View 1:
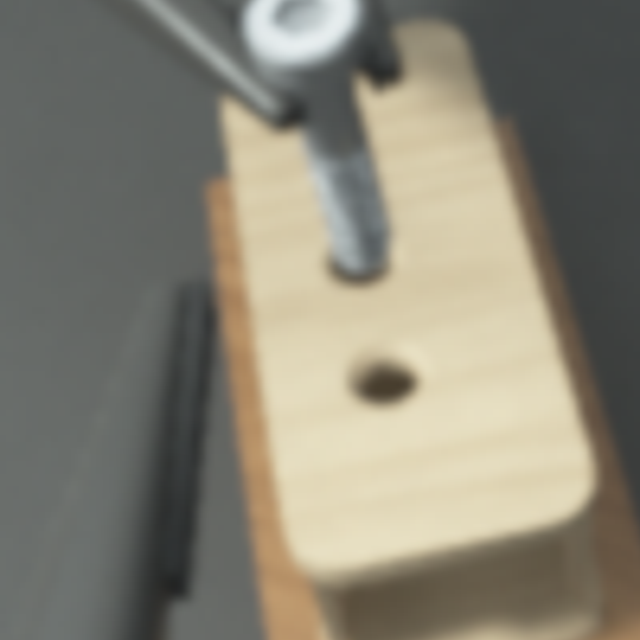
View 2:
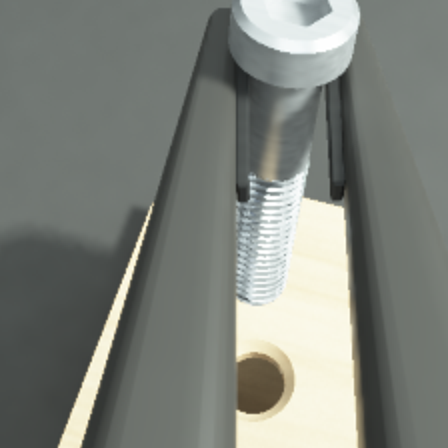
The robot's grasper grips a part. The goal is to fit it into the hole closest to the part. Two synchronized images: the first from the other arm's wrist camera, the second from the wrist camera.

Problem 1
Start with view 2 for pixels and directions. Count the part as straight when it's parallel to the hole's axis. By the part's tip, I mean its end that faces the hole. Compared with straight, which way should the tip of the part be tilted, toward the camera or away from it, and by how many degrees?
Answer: Away from the camera, 11.6°

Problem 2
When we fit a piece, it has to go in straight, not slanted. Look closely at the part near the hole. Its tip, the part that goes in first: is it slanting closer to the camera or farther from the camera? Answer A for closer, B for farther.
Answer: A

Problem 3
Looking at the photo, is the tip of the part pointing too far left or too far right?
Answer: It's pointing too far left.

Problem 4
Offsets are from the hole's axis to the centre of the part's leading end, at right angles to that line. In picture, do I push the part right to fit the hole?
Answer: No

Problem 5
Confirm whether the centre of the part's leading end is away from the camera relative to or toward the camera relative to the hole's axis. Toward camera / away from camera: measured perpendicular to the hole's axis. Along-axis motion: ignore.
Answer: Away

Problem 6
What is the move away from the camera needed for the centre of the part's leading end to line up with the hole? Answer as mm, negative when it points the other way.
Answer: -4.4
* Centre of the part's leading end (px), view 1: x=364, y=246
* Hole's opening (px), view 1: x=387, y=374
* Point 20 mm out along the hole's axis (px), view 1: x=370, y=296
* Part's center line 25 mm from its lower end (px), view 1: x=340, y=156
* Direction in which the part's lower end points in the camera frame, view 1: [0.04, 0.46, 0.89]
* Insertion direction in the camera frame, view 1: [0.06, 0.64, 0.77]
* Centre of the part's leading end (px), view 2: x=255, y=280
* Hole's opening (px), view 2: x=253, y=379
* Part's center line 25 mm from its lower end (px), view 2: x=270, y=179
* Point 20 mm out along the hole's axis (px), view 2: x=252, y=342
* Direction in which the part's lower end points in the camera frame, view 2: [-0.11, 0.70, 0.70]
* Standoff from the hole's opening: 36.0 mm
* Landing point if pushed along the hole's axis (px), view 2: x=256, y=355
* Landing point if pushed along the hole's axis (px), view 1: x=395, y=392
